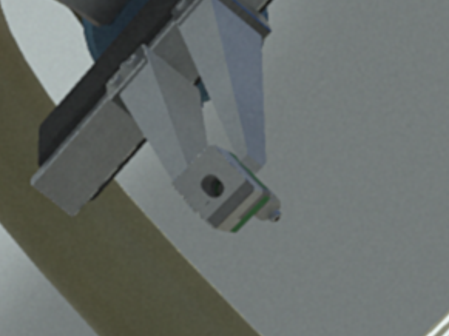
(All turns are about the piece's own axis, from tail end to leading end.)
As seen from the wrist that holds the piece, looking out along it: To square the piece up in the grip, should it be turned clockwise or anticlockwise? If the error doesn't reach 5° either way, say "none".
none
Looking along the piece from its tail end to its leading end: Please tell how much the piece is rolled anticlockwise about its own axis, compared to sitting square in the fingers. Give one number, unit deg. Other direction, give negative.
+1
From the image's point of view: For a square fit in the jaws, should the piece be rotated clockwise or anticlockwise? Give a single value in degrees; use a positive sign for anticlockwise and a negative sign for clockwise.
+1
